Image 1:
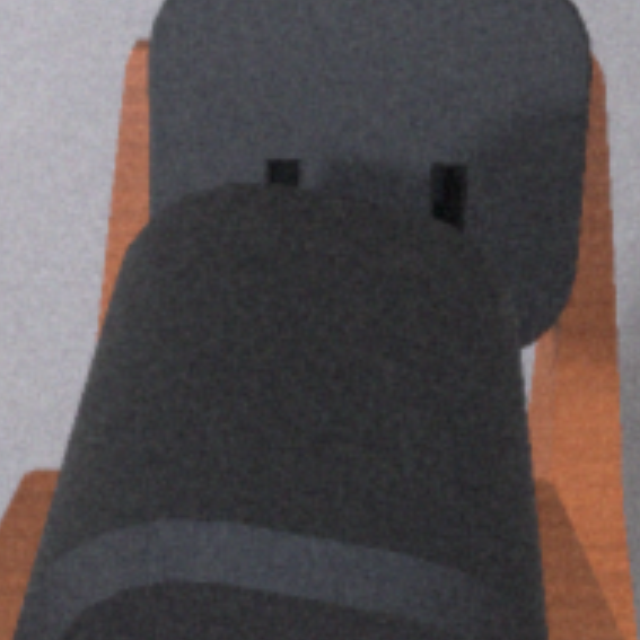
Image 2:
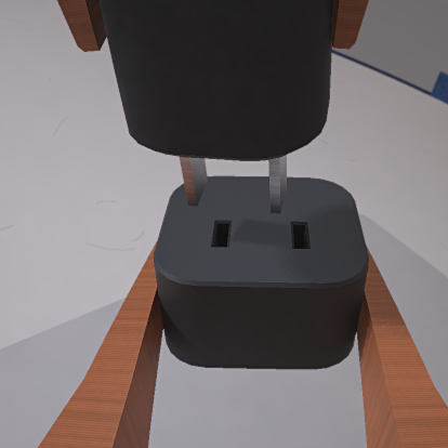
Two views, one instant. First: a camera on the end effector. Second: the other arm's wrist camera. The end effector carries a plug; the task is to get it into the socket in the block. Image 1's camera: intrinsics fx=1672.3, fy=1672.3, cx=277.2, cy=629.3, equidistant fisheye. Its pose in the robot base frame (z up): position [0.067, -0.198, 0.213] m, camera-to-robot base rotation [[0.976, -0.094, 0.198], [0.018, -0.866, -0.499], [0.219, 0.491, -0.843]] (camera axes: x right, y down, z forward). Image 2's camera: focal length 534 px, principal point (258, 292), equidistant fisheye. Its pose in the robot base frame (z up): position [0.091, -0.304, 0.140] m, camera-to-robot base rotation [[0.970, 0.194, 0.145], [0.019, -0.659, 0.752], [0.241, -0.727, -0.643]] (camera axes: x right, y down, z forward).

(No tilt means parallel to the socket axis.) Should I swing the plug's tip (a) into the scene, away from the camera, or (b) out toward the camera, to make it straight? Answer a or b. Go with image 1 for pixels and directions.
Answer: a
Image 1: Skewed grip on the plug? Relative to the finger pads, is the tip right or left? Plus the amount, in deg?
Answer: right, 3°
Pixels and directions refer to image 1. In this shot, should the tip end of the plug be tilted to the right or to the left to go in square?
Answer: It should be tilted to the left.
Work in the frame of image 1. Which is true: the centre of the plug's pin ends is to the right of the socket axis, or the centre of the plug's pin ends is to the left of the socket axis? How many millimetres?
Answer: left, 3.6 mm
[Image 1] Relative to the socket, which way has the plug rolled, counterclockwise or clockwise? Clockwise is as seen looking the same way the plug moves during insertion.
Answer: clockwise
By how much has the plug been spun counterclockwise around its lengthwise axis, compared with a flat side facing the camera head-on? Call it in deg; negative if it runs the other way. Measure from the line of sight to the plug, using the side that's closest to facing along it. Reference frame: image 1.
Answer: -6
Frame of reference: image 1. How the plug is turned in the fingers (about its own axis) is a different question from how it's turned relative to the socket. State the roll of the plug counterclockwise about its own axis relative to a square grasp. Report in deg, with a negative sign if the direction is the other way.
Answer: -9
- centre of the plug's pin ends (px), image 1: (319, 234)
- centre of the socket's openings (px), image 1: (365, 208)
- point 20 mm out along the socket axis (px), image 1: (376, 289)
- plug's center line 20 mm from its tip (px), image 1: (305, 378)
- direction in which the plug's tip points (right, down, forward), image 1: [0.06, -0.65, 0.75]
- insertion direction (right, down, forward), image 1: [0.01, -0.50, 0.87]
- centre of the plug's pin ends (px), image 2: (238, 197)
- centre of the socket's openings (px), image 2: (261, 233)
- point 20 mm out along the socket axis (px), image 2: (262, 118)
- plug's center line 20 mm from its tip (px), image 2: (227, 84)
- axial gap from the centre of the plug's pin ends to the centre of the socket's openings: 6.9 mm
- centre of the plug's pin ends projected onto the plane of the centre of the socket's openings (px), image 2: (238, 234)
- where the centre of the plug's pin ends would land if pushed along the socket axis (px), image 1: (318, 209)
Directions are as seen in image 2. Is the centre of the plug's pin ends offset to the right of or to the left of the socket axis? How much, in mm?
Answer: left, 3.6 mm
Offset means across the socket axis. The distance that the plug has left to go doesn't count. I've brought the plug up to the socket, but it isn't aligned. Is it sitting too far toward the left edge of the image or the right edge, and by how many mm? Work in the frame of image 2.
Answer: The left edge, 3.6 mm
